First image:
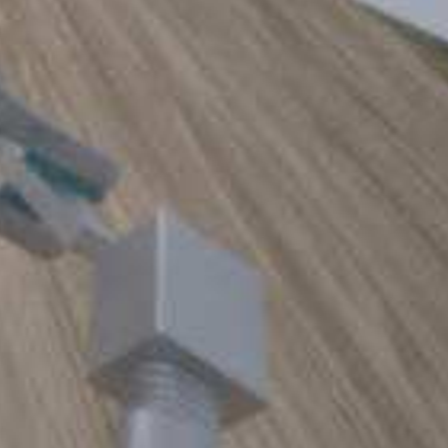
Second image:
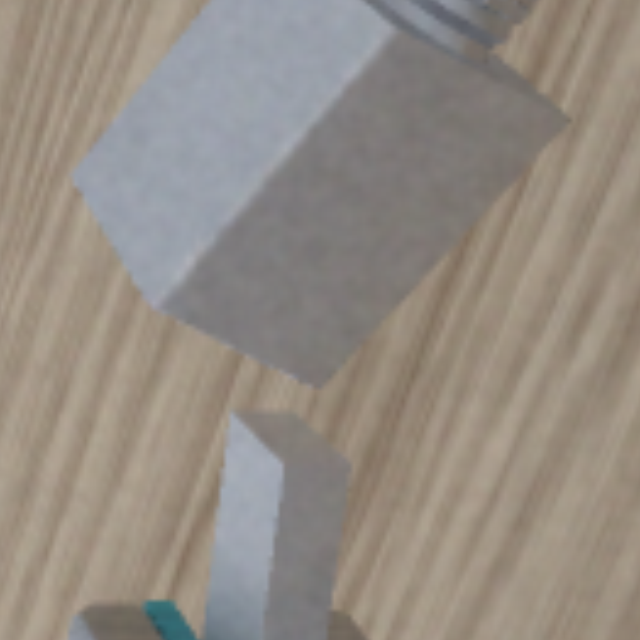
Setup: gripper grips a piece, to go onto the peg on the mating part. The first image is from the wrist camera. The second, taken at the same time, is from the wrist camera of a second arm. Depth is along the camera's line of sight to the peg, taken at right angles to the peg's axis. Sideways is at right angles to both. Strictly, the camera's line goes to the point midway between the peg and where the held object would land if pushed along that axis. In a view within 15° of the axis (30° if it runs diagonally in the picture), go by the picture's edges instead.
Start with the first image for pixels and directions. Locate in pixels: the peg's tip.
[94, 247]

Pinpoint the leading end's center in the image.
[175, 265]

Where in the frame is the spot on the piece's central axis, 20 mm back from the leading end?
[174, 365]

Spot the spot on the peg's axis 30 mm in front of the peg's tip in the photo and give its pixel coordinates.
[186, 351]

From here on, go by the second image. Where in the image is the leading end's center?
[188, 277]

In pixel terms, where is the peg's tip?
[289, 437]

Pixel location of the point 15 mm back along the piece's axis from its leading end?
[320, 123]

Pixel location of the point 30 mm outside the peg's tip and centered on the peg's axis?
[342, 39]

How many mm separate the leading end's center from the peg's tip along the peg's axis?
9.8 mm

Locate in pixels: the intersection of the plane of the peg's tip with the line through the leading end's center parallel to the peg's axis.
[174, 398]

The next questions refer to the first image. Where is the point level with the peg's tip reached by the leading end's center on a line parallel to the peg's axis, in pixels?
[145, 236]

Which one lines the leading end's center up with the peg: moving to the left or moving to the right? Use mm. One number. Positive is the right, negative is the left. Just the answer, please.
-7.2

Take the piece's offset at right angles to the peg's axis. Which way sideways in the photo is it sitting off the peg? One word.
right

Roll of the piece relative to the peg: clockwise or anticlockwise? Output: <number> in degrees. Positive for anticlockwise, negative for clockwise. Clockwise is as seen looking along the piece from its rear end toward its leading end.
-1

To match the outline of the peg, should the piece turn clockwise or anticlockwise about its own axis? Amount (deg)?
1° anticlockwise
